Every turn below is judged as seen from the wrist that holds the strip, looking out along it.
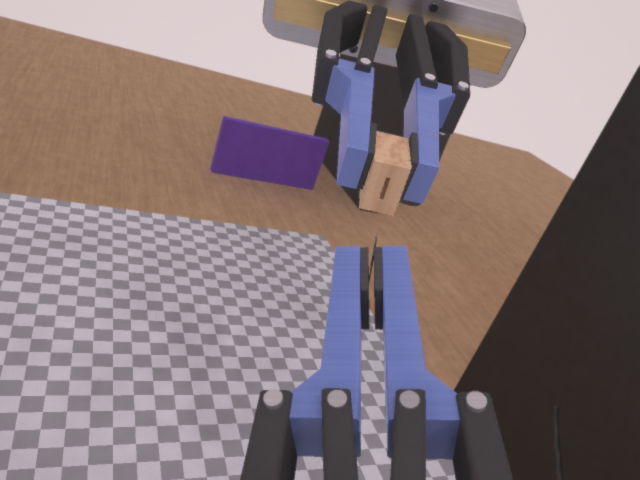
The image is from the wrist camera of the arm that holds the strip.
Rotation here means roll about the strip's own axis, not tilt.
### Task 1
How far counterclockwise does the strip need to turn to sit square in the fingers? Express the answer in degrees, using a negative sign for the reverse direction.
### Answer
11
